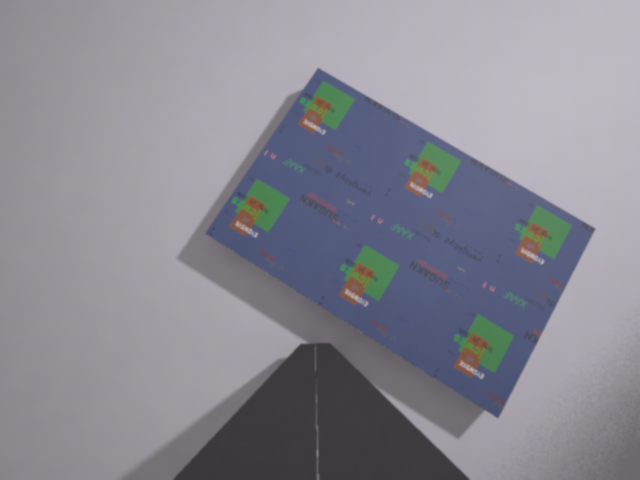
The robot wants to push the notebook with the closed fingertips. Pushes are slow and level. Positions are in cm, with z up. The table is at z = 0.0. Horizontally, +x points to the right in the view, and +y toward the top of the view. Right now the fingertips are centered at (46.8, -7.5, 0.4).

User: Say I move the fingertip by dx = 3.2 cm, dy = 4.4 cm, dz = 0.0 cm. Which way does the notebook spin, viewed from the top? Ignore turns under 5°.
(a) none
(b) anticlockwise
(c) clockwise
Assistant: a

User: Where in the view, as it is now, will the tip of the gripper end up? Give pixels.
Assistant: (388, 255)

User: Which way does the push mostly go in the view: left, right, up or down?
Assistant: up

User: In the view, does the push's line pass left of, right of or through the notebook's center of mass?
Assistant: Through it

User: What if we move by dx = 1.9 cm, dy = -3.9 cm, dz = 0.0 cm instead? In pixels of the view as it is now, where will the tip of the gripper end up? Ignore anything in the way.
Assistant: (364, 463)

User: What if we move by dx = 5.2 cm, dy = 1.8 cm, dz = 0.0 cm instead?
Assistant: (436, 316)

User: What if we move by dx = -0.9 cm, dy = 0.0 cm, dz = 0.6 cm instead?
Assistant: (292, 363)
